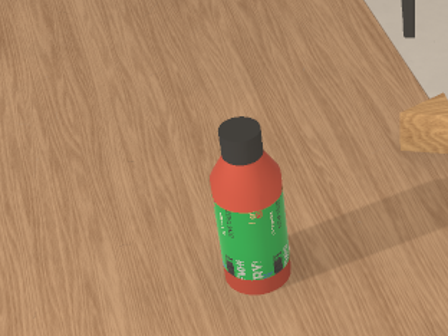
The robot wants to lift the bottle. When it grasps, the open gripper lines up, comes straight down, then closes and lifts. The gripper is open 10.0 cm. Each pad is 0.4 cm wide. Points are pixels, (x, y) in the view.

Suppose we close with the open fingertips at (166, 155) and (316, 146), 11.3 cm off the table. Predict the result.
It's held firmly, and lifts cleanly.
